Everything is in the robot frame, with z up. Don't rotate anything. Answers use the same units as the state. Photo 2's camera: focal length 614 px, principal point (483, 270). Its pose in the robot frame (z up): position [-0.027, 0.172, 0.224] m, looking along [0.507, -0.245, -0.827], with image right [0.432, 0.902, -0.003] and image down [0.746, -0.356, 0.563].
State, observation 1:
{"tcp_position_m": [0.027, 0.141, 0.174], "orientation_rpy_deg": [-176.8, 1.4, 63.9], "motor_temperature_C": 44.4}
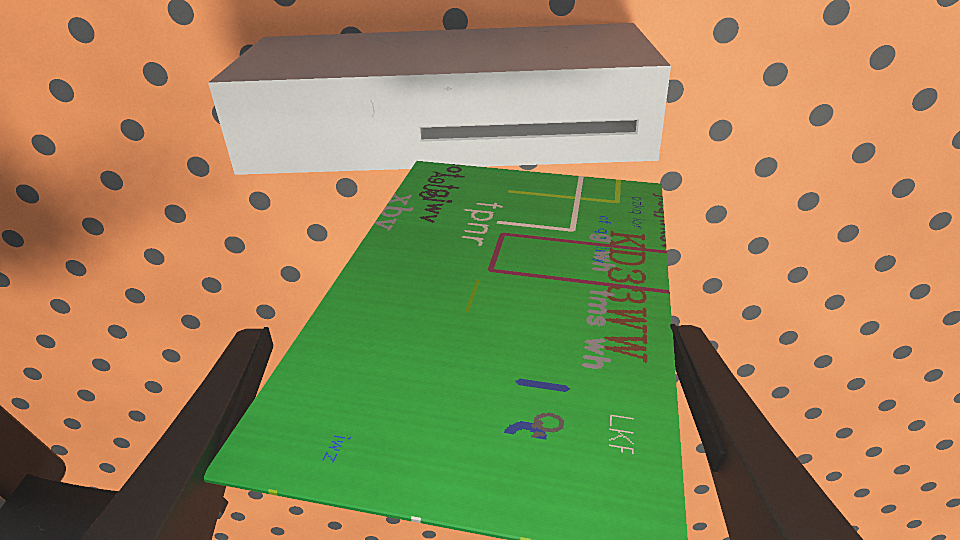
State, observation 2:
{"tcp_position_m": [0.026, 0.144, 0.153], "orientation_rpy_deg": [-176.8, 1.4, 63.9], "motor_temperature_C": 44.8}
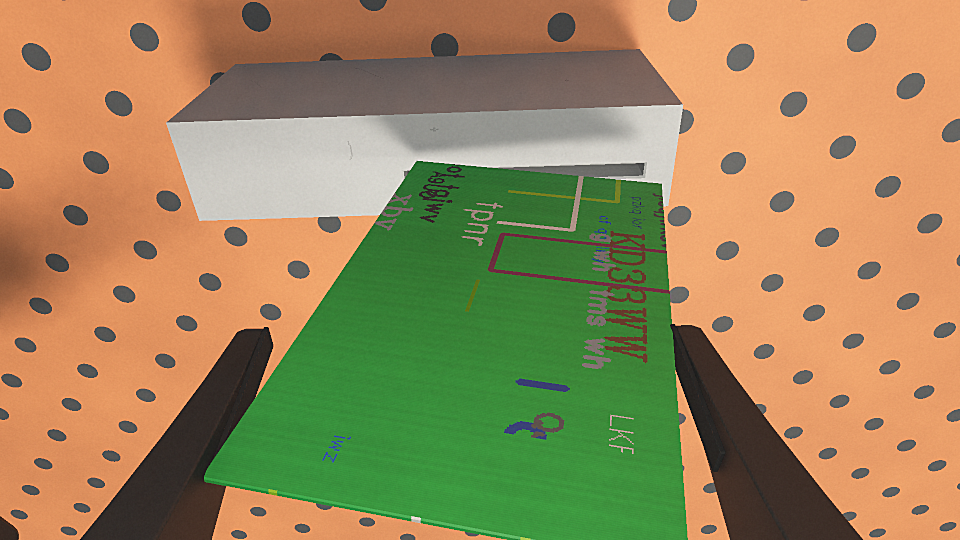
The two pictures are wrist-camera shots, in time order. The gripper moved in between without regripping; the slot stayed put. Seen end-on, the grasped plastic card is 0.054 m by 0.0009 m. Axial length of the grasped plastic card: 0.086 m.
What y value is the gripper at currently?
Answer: 0.144 m

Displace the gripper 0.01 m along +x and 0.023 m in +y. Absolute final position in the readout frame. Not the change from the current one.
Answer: [0.036, 0.167, 0.153]

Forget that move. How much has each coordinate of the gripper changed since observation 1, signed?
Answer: [-0.001, 0.003, -0.021]

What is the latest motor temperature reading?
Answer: 44.8 C
